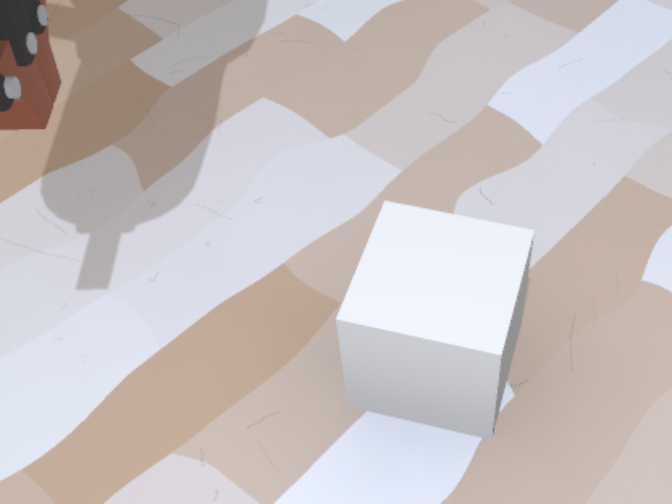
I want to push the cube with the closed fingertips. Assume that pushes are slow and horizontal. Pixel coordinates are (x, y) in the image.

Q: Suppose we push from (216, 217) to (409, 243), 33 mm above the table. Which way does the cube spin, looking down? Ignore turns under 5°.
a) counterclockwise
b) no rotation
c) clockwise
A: c
